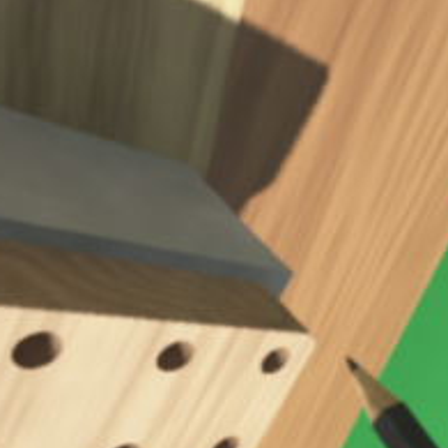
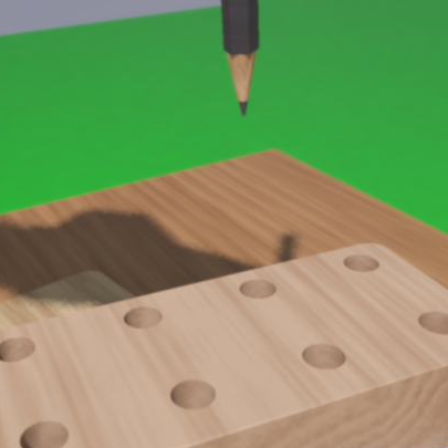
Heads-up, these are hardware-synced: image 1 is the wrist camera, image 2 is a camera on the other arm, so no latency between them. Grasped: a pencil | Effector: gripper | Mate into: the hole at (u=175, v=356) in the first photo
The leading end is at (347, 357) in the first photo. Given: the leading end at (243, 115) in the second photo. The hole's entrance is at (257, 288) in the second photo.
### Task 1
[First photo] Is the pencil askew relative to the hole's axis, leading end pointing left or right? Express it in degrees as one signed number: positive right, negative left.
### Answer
6.4

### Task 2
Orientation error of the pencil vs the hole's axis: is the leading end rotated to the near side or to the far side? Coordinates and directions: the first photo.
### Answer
far side

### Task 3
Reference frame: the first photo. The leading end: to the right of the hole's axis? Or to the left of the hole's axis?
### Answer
right

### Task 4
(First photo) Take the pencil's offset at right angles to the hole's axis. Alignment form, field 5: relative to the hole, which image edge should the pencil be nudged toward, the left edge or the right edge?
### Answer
Left edge

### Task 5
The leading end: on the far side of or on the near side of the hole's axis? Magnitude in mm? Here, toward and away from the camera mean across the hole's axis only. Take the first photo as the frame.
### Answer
8 mm to the near side

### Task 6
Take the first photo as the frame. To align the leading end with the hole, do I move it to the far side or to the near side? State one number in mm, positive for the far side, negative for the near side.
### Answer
8
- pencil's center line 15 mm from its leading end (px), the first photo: (380, 404)
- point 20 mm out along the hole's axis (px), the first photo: (213, 407)
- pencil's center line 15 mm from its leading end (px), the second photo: (241, 64)
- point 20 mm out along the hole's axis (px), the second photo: (259, 223)
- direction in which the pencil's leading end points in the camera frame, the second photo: [0.09, 0.81, 0.58]
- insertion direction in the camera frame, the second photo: [0.04, 0.87, 0.49]
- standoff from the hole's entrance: 39 mm
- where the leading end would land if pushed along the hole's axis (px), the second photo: (242, 236)
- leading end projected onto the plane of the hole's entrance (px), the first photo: (259, 265)
